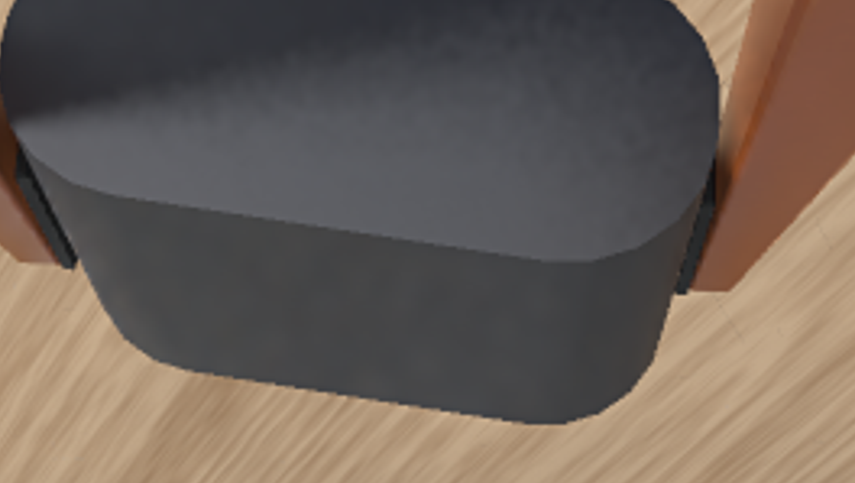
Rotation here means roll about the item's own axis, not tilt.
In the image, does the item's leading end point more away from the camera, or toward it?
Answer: Away
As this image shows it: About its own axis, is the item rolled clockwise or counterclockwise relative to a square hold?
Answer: Clockwise
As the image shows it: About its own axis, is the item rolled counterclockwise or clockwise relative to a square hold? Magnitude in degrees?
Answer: Clockwise, 7°
